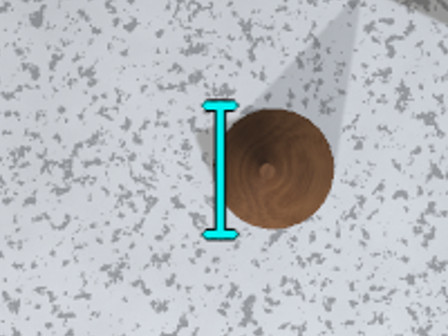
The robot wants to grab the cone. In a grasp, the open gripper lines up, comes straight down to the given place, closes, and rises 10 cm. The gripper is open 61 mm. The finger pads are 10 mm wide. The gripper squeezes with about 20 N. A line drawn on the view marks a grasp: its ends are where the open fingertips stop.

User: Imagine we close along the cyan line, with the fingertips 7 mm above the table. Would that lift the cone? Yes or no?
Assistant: No
